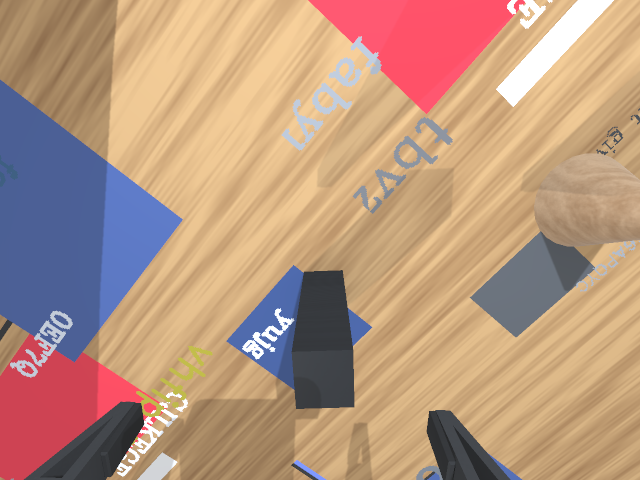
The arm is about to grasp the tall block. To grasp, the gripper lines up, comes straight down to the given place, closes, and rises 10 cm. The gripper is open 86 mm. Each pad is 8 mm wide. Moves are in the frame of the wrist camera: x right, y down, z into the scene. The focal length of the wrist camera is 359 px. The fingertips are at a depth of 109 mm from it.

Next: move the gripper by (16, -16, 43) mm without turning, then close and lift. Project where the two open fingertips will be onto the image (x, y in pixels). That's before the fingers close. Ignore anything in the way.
(232, 325) and (435, 330)

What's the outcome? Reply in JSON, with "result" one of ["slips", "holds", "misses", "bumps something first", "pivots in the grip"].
{"result": "holds"}
